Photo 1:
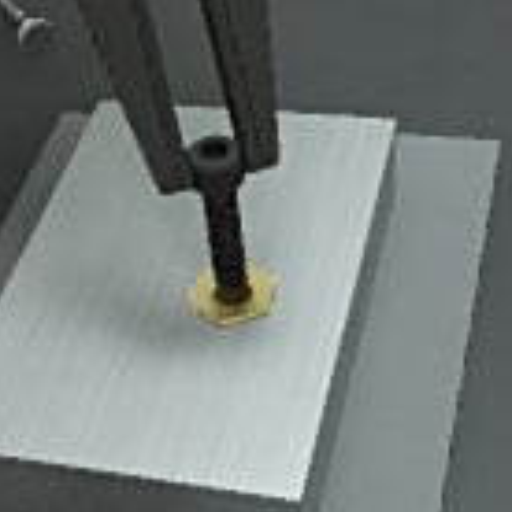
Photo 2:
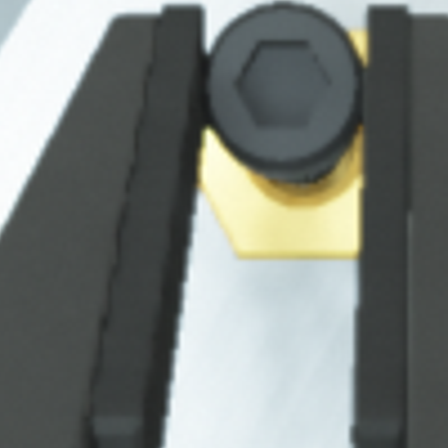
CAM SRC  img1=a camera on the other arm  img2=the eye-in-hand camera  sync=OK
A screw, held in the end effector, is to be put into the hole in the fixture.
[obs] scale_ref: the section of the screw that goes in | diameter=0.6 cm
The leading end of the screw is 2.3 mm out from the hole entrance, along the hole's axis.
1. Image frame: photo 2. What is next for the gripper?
It's lined up and straight, so guide it straight in.
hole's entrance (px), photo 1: (232, 289)
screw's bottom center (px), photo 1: (231, 279)
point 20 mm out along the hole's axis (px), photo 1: (220, 204)
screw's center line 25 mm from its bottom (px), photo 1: (216, 169)
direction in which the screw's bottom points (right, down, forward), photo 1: [0.13, 0.65, 0.75]
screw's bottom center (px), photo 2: (302, 139)
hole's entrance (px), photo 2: (303, 141)
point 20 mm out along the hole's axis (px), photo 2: (290, 105)
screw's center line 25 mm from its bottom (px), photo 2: (285, 92)
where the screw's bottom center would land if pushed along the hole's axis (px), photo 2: (303, 142)
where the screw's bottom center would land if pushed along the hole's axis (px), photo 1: (232, 288)
